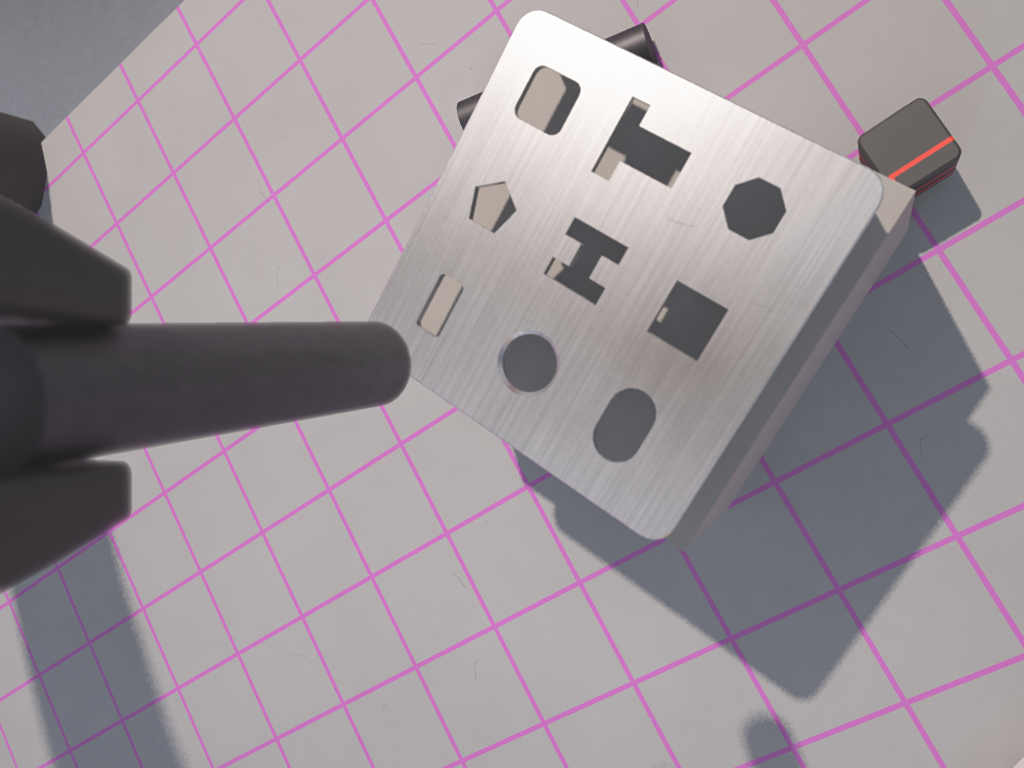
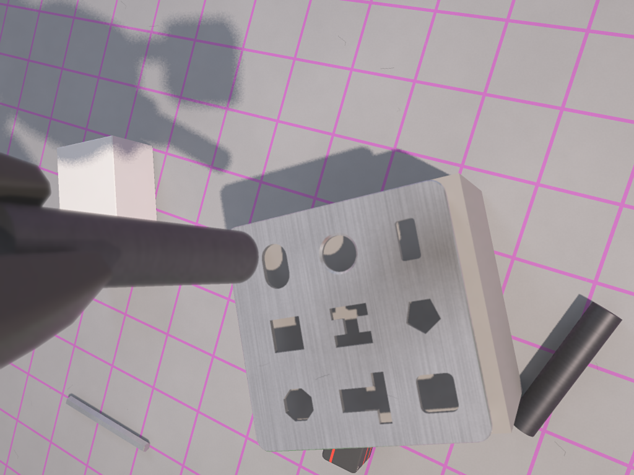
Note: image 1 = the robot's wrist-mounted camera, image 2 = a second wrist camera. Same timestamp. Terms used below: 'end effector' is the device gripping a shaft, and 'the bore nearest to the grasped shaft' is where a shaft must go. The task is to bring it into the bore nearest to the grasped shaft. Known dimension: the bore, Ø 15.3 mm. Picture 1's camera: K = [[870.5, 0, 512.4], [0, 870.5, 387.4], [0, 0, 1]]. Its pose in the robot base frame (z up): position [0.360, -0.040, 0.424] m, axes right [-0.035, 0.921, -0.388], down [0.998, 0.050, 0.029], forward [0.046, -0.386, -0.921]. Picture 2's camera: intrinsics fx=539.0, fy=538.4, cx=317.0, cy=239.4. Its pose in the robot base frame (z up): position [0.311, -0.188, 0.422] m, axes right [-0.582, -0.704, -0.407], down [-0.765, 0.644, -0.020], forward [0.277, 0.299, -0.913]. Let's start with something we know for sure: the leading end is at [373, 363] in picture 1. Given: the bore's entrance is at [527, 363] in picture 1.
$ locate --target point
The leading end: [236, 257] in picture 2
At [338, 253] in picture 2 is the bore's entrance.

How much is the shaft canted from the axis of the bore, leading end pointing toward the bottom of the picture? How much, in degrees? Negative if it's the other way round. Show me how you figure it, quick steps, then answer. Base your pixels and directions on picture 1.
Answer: Leading end at [373, 363]
50 mm back along its center line: [160, 383]
If it were straight, that would be at [159, 365]
The difference has a component of 18.7 px toward the bottom of the picture
At about 8.01 px/mm, that's 18.7 / 8.01 = 2.3 mm
Its rear end leans asin(2.3 / 50) = 3° that way, so its leading end points toward the top of the picture
So: -3

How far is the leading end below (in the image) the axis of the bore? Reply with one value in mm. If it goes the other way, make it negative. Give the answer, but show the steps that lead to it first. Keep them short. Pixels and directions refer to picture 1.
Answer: Leading end at [373, 363], bore at [527, 363]
Gap along the axis ≈ 76.4 mm
Pushed straight in, it lands at [531, 362]
Its miss has a component of 0.2 px toward the top of the picture
Scale that way ≈ 3.86 px/mm
Offset = 0.2 / 3.86 = 0.1 mm
So: -0.1

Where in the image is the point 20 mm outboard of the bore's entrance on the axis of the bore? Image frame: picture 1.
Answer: [496, 363]

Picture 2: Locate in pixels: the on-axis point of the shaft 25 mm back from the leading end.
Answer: [177, 254]

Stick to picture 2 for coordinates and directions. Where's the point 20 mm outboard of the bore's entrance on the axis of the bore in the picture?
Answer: [318, 253]

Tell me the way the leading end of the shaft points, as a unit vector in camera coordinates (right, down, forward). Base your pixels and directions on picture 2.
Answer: [0.44, 0.05, 0.90]

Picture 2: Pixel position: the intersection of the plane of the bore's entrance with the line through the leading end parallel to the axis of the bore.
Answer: [336, 255]
